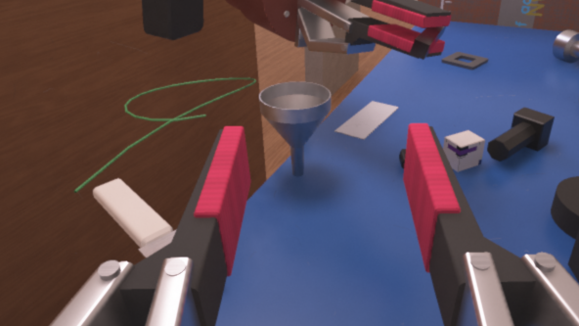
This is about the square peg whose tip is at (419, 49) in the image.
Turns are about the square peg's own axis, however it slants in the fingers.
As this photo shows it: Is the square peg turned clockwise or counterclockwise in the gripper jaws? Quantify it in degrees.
Clockwise, 11°

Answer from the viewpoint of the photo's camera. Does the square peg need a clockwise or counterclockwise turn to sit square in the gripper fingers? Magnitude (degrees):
Counterclockwise, 11°

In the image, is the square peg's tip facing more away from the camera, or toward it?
Toward
